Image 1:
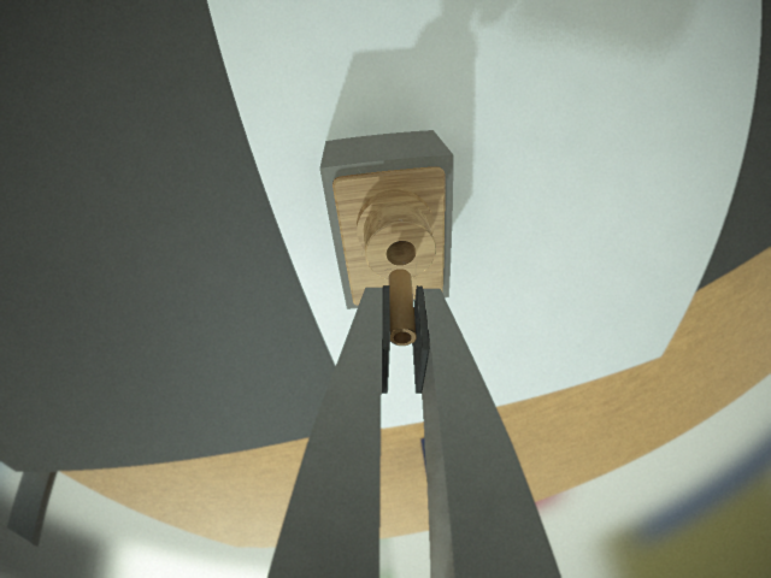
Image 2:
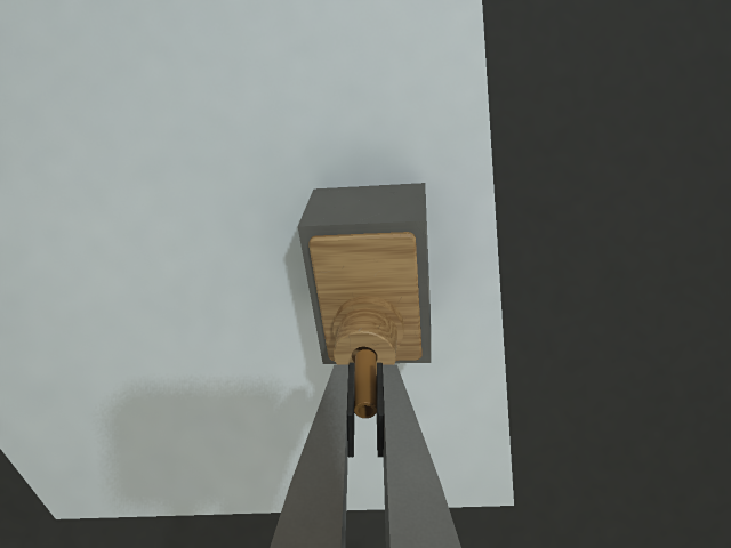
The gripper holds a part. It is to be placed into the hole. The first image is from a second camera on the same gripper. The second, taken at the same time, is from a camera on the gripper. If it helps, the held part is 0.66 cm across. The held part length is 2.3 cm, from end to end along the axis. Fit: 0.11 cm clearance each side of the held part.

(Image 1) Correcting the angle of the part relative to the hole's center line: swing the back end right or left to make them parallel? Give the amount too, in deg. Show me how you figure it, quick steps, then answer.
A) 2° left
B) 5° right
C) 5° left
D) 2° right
Tip at (399, 278)
20 mm back along its center line: (402, 328)
If it were straight, that would be at (409, 328)
The difference has a component of 7.4 px left
At about 4.08 px/mm, that's 7.4 / 4.08 = 1.8 mm
Its back end leans asin(1.8 / 20) = 5° that way, so its tip points right
So: B
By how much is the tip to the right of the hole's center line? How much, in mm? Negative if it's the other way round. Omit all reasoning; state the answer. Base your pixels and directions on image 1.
-1.8
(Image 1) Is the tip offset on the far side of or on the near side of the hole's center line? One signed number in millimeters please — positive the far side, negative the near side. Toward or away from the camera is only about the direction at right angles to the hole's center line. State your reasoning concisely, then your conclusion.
Image 1: tip at (399, 278), hole at (401, 253)
Image 2: tip at (365, 357), hole at (364, 356)
Let g be the gap along the axis, d the offset away from image 1's camera, and s the offset to the right in image 1
s ≈ -1.8 mm
In image 1 it looks 6.8 mm out along the axis: 0.58 g + 0.82 d + 0.01 s = 6.8
In image 2 it looks 0.2 mm out along the axis: 0.66 g - 0.71 d + 0.23 s = 0.2
Solving: g = 5.6 mm, d = 4.3 mm
So: +4.3
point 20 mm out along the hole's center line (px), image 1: (411, 298)
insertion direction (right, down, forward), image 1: [-0.09, -0.64, 0.76]
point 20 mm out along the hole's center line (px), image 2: (358, 400)
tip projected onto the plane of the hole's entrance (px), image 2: (367, 346)
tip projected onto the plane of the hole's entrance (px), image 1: (397, 266)
